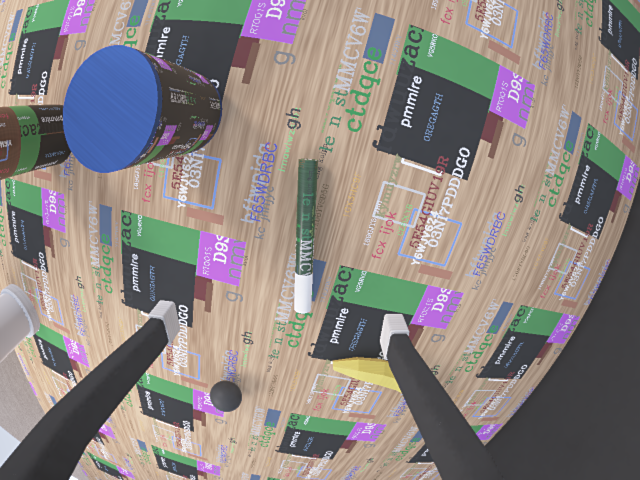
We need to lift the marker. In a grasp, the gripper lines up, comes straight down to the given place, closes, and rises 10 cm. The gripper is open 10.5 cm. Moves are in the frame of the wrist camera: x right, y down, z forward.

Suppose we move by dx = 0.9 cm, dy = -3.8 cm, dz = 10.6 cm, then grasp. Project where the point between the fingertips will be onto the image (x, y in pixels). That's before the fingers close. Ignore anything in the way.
[304, 244]

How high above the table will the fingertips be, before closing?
2.1 cm

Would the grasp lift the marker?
No.
